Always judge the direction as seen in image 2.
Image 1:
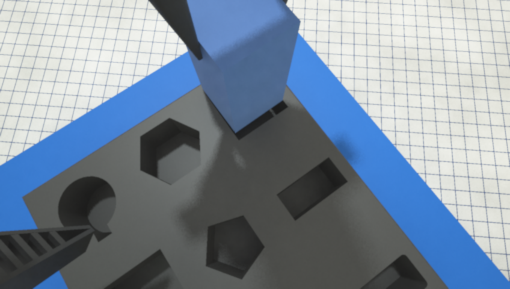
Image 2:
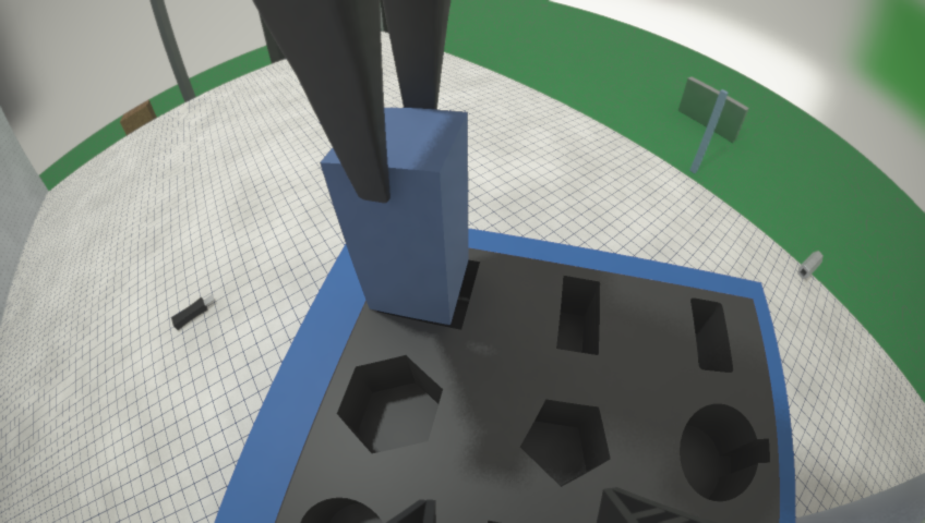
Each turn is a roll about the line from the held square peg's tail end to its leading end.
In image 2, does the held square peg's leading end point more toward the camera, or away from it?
Away
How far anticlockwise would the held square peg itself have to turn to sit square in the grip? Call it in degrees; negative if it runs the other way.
-3
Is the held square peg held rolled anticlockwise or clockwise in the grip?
Anticlockwise
